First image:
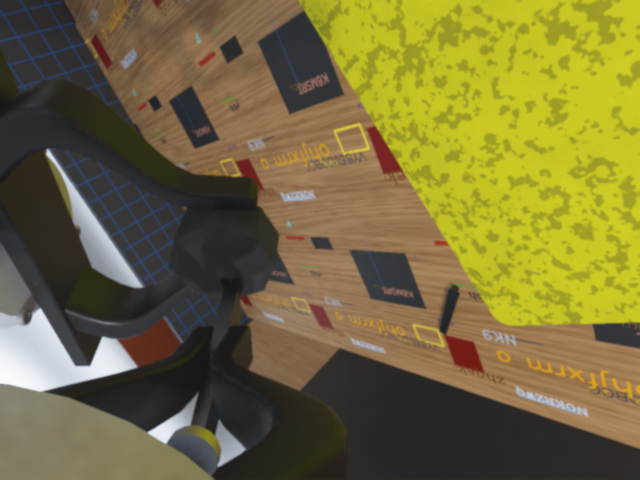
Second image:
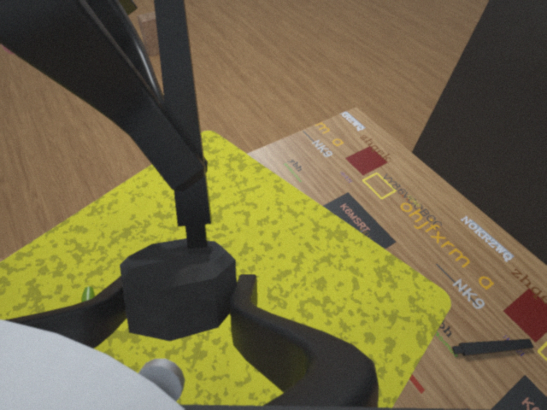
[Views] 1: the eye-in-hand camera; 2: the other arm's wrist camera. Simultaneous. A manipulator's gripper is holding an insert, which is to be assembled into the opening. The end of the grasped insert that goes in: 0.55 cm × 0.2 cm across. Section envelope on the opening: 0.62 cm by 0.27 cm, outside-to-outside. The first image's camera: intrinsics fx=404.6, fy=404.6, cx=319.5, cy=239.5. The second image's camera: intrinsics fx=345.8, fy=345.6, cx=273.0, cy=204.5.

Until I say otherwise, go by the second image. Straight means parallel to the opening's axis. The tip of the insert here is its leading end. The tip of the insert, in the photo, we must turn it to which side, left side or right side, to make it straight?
left
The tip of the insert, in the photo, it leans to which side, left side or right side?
right
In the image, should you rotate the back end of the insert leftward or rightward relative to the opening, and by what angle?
Rightward, 2°
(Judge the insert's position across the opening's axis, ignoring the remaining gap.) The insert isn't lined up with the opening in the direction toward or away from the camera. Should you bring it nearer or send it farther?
Nearer
